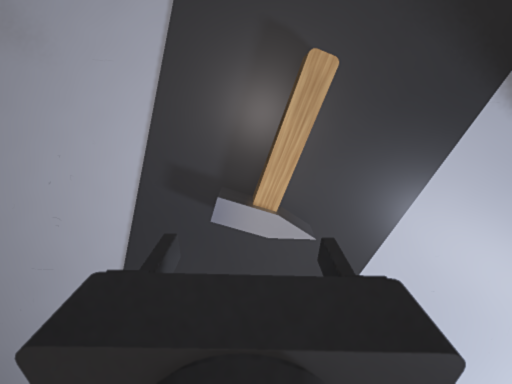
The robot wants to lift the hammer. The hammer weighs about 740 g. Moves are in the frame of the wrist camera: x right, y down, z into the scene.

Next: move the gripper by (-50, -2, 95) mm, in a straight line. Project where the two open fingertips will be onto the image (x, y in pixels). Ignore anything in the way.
(165, 220) and (245, 222)

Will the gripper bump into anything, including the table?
No.
